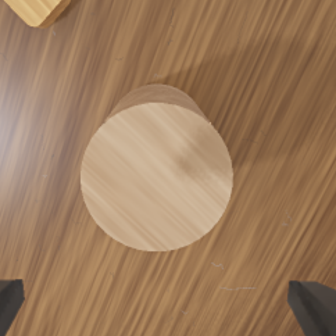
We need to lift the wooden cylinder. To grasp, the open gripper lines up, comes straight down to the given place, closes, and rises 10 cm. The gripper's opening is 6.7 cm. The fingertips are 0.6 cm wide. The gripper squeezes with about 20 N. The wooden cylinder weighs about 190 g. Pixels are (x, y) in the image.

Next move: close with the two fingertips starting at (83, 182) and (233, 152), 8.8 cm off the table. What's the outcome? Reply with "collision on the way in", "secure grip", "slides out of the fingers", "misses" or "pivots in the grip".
secure grip
